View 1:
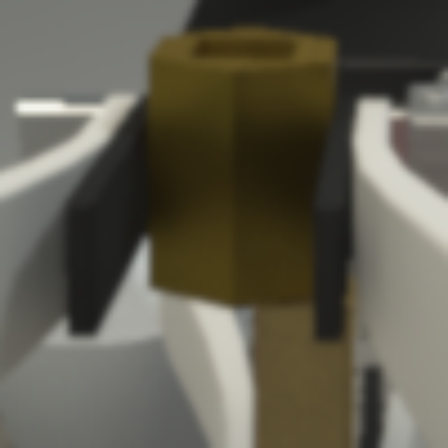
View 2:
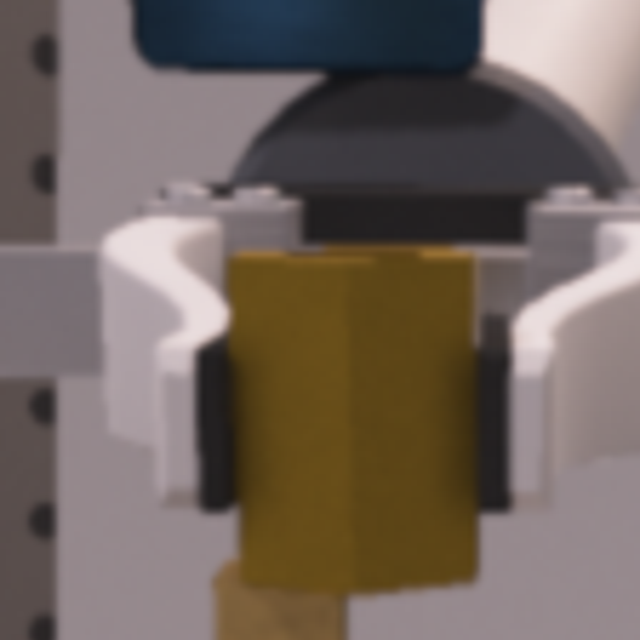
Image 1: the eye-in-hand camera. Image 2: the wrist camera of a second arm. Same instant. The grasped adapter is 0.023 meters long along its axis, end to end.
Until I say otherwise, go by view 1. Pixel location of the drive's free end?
[305, 289]
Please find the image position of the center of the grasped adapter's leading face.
[243, 276]
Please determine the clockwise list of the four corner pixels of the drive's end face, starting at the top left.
[261, 272], [356, 274], [352, 308], [252, 305]
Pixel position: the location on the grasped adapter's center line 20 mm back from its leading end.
[244, 80]
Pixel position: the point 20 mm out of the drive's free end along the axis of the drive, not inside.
[306, 90]
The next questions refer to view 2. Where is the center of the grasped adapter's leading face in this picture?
[363, 573]
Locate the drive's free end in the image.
[281, 569]
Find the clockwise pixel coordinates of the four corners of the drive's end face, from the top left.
[226, 558], [347, 558], [339, 580], [211, 580]
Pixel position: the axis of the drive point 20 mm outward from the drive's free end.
[273, 299]
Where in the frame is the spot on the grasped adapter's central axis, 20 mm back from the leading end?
[355, 298]
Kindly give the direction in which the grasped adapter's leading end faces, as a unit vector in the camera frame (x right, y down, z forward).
[0.01, 0.96, 0.29]
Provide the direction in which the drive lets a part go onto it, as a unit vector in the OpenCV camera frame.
[0.00, 0.96, 0.30]
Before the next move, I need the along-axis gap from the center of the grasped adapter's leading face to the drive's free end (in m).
0.0002 m
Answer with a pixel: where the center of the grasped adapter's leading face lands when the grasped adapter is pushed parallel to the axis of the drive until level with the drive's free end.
[363, 576]
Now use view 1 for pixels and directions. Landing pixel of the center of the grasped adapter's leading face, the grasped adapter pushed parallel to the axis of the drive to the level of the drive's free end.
[243, 278]
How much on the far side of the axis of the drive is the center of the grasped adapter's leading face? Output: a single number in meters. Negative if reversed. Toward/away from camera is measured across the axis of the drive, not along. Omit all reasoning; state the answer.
0.0034
